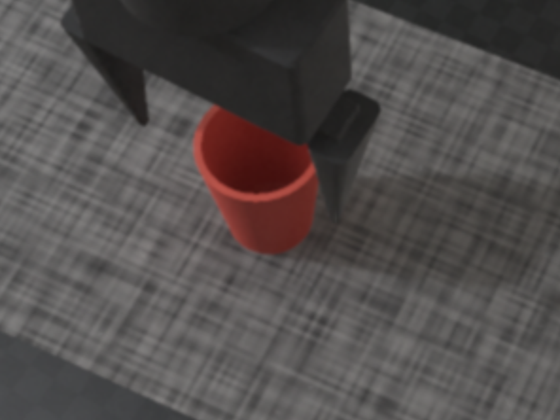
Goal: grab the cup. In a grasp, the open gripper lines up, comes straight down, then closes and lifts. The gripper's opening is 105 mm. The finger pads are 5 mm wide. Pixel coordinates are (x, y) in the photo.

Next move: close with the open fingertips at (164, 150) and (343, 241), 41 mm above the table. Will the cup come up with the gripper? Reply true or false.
true
